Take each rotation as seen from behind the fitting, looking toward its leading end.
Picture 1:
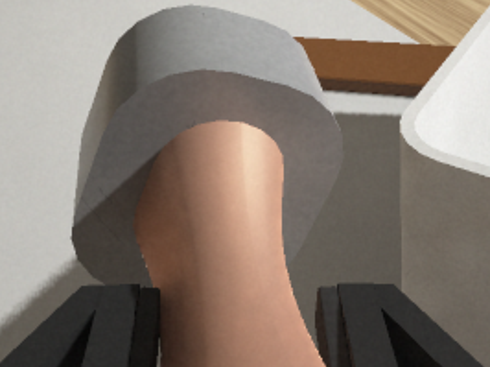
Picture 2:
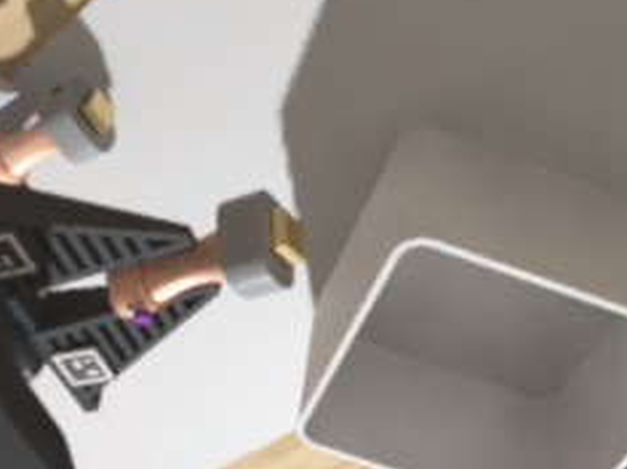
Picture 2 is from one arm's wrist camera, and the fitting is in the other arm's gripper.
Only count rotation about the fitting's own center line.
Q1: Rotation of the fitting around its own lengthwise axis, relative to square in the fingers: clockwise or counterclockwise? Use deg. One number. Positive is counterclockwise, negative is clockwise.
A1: -19
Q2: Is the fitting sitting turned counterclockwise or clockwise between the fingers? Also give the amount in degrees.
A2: clockwise, 19 deg
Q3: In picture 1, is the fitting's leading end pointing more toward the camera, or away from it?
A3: away
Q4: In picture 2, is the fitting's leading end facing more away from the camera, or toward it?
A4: toward
